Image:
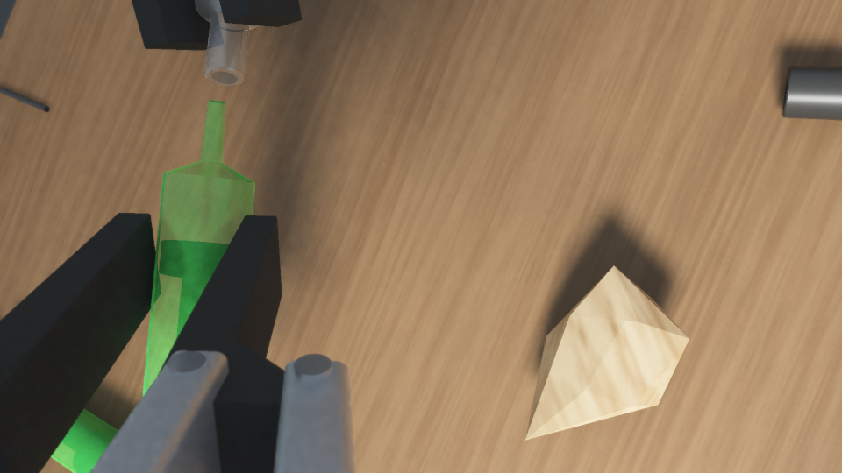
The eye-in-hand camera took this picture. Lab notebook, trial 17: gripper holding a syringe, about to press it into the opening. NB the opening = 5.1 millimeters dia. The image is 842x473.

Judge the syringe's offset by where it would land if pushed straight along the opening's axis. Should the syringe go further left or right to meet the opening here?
right
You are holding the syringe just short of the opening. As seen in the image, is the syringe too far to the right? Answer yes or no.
No
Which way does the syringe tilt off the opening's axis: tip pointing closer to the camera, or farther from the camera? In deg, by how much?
Closer, 18°
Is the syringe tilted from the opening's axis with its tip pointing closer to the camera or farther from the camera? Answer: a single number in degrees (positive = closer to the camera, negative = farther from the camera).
18
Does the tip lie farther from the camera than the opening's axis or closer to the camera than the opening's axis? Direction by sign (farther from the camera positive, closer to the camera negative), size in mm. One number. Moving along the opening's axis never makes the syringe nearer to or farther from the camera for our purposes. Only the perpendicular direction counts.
-3
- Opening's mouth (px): (224, 77)
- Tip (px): (217, 102)
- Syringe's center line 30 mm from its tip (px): (202, 258)
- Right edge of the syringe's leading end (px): (225, 103)
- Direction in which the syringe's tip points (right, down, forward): [0.10, -0.99, -0.03]
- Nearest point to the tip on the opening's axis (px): (221, 110)
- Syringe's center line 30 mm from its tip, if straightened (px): (201, 253)
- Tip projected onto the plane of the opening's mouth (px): (220, 68)
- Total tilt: 18°
